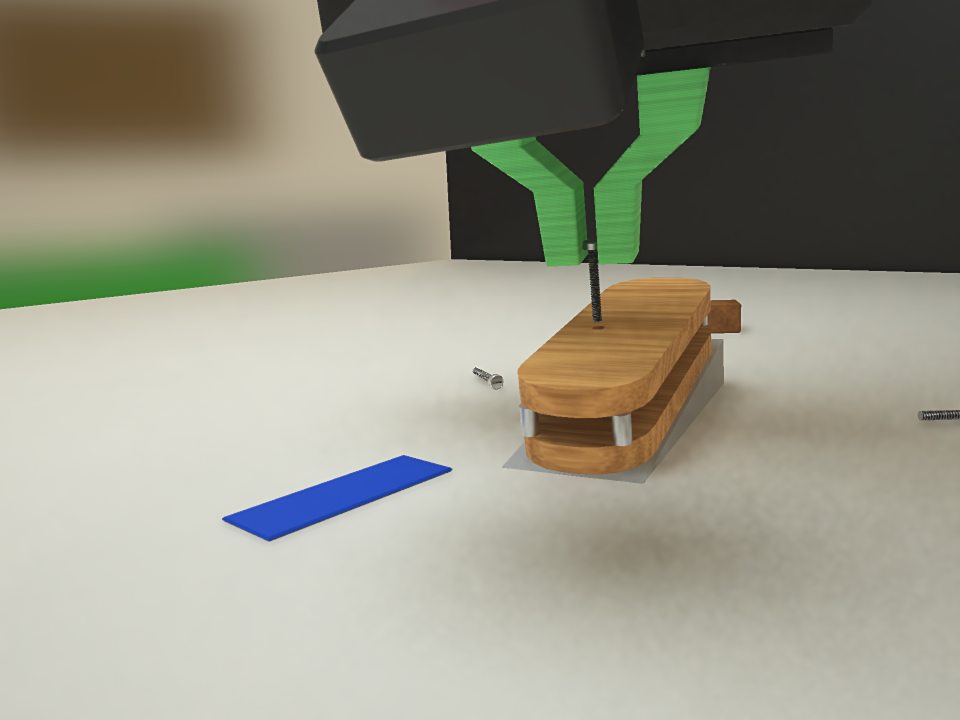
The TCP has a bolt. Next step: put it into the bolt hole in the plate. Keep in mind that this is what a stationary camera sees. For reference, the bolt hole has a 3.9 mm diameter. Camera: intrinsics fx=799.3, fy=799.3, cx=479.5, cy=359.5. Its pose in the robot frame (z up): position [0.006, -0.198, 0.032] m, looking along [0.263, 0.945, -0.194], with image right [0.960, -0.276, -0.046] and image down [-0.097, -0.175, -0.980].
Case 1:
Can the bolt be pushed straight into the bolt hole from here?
Yes. It's lined up and straight, so push it straight in.
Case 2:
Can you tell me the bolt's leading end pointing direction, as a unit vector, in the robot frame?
[0.11, 0.11, -0.99]
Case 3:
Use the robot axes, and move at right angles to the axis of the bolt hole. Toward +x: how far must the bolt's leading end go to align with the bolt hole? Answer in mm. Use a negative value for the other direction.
0
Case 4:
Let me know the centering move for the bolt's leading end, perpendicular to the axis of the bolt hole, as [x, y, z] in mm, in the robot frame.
[0.3, 0.3, 0.1]
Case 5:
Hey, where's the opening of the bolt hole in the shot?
(598, 327)
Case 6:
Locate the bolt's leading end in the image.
(597, 321)
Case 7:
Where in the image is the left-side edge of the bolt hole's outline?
(592, 328)
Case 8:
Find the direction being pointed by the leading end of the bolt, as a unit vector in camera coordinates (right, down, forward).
[0.12, 0.94, 0.33]
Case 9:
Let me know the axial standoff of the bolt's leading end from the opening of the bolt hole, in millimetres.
2 mm
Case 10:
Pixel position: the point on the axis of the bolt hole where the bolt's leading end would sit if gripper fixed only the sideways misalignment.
(598, 320)
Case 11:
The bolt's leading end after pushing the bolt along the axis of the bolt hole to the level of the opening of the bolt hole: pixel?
(597, 328)
